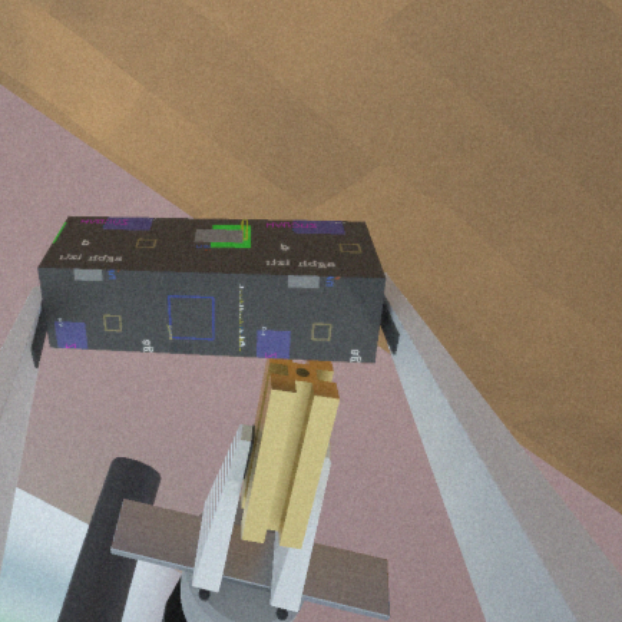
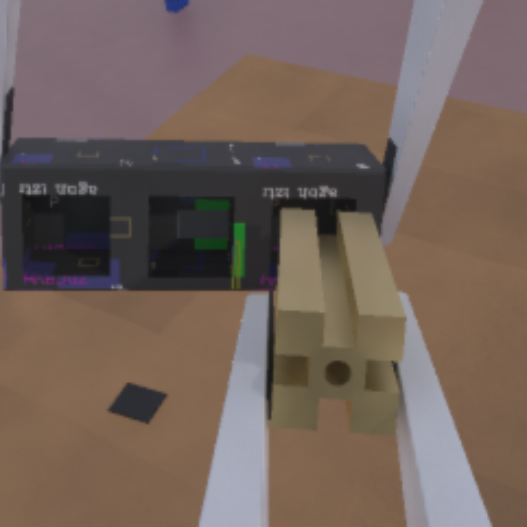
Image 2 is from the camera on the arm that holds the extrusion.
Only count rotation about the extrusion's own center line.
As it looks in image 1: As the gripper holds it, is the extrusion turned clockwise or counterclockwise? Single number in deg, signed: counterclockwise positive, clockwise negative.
4.5
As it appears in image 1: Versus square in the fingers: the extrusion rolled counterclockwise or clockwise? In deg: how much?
counterclockwise, 4.5°
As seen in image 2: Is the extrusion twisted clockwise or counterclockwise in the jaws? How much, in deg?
clockwise, 4.5°
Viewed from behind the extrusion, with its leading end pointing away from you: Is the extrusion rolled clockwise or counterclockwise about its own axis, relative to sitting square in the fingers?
clockwise
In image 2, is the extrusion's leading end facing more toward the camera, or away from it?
away
